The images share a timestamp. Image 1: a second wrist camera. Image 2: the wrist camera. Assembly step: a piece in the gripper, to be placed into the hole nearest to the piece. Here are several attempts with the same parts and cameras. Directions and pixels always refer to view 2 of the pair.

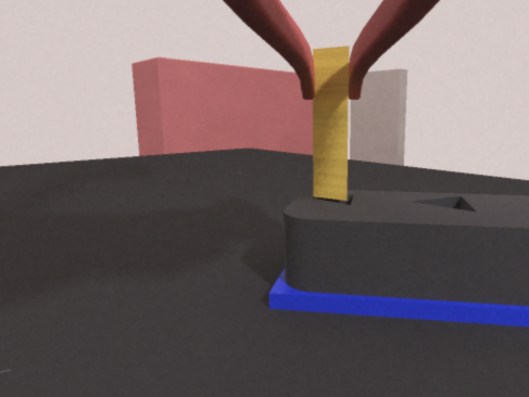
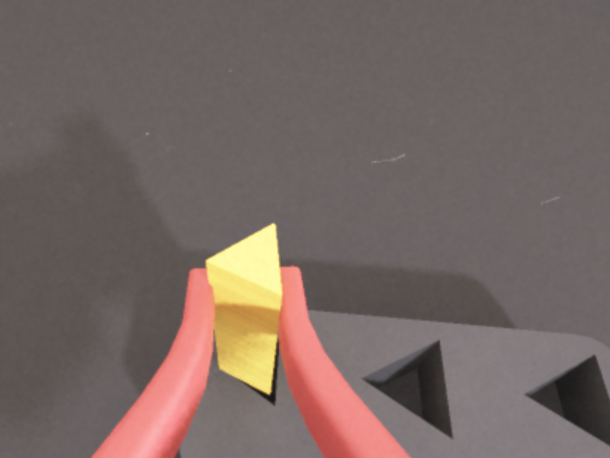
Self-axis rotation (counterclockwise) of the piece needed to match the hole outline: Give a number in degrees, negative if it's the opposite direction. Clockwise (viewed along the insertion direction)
-9

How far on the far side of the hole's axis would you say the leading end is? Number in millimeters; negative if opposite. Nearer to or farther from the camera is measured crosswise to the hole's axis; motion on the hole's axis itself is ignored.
0.0

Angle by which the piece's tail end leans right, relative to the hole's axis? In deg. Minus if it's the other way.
0

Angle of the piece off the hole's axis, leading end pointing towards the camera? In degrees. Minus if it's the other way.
0

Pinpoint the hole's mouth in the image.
[257, 368]

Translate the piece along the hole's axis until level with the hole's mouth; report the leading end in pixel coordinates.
[251, 368]

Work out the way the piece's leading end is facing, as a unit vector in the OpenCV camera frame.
[-0.02, 0.62, 0.78]

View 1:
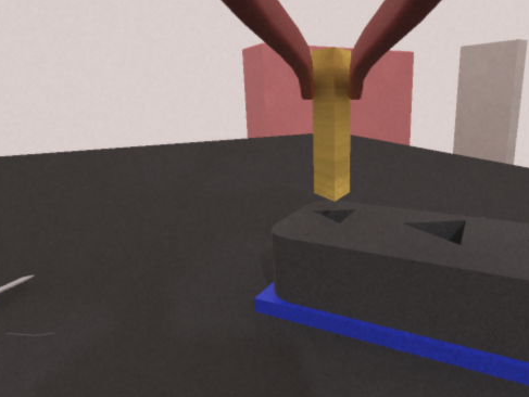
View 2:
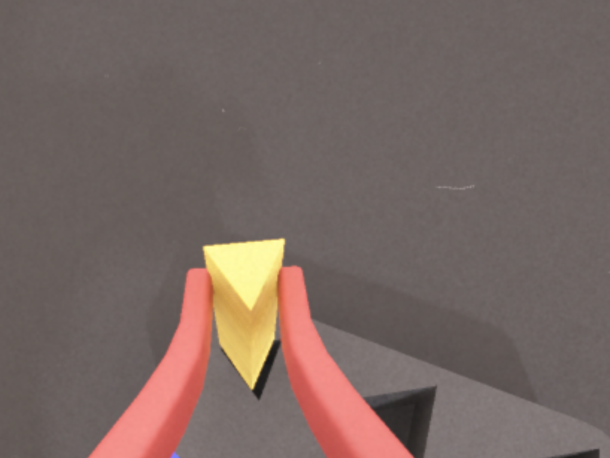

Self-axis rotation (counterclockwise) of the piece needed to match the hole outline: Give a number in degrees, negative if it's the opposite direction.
+2

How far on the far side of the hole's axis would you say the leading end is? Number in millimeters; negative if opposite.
-1.2

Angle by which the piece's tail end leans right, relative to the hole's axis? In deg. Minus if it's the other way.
0

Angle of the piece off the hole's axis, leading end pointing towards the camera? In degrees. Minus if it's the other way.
0

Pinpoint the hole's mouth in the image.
[253, 362]

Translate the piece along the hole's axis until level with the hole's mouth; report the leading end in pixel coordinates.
[248, 365]

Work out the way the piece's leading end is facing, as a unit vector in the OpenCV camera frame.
[-0.01, 0.57, 0.82]

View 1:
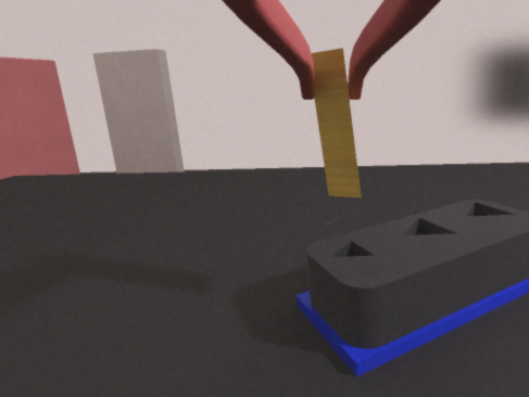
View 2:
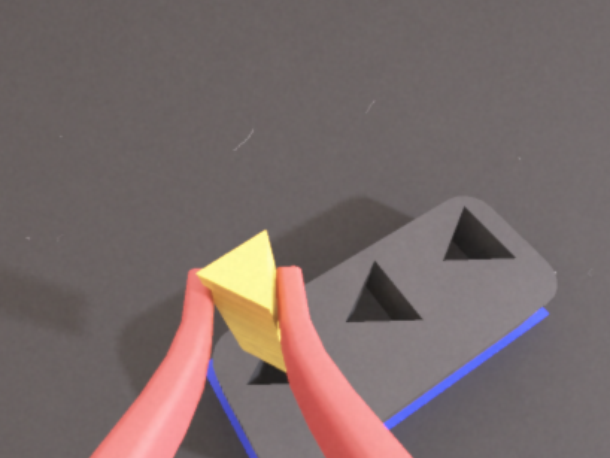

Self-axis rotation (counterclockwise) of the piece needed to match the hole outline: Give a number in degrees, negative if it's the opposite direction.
+29

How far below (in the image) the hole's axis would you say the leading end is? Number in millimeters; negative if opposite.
+1.8

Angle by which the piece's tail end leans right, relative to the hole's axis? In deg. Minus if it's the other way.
-5

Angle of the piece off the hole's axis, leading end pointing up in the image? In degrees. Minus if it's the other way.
+3

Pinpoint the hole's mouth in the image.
[275, 366]

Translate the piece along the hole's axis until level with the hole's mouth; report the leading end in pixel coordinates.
[274, 372]

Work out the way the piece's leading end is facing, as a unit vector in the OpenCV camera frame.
[0.12, 0.51, 0.85]

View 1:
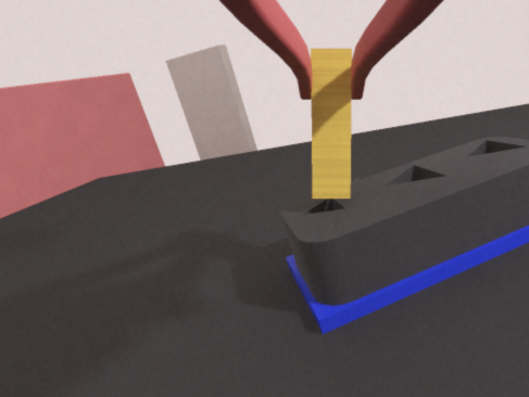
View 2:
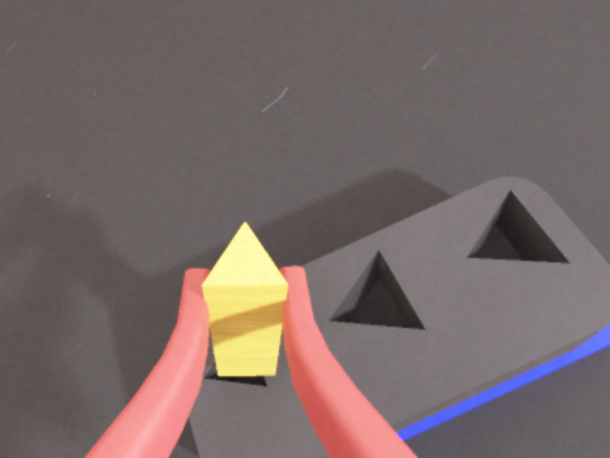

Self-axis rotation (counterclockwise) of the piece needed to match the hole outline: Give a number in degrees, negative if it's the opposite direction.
-10

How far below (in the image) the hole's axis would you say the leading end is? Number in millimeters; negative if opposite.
+0.2

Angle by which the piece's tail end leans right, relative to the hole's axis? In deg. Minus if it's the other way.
+13

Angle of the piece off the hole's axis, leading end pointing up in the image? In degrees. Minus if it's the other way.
-5

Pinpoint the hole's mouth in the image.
[238, 362]

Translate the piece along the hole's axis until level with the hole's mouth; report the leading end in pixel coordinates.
[250, 362]

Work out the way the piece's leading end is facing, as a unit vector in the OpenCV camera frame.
[-0.01, 0.58, 0.82]

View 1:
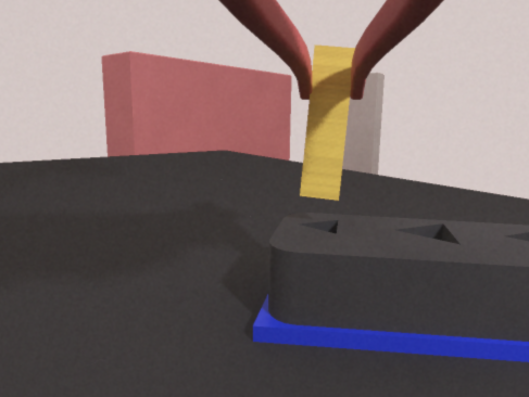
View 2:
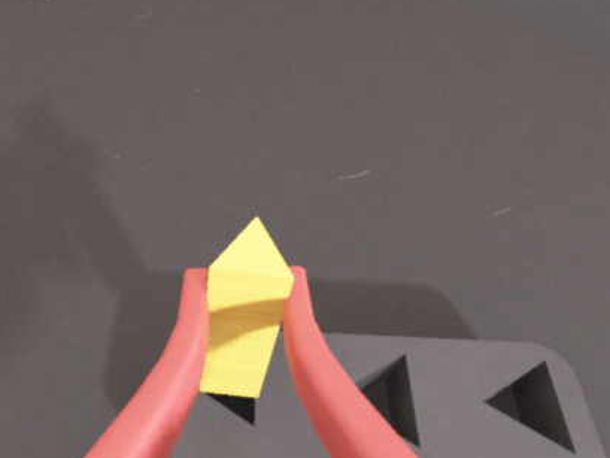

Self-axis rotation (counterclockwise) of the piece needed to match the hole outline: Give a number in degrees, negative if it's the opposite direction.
-27

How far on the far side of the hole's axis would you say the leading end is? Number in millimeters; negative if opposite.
-0.4

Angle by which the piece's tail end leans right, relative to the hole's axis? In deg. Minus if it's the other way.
+3

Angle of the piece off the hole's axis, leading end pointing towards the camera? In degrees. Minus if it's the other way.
+4

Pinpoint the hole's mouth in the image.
[236, 390]

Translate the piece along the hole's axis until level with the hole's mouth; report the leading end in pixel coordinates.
[230, 391]

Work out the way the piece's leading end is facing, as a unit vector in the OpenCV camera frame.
[-0.11, 0.67, 0.73]
